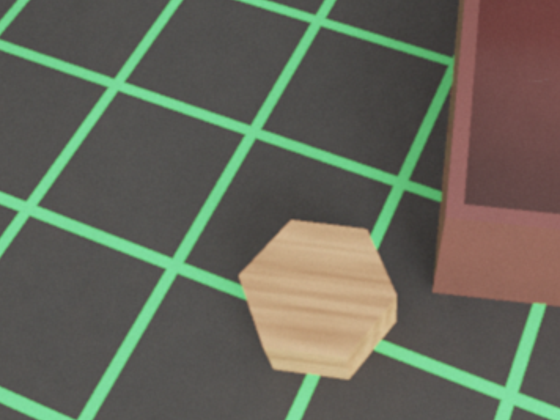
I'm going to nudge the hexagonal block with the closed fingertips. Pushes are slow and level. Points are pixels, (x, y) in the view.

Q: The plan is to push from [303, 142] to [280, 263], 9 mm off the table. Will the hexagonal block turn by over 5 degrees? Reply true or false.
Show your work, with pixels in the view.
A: In the view, it goes mostly down.
The center of mass is at [320, 299].
The push's line passes left of the center of mass.
Pushing down, left of the center of mass, turns it counterclockwise.
Answer: true
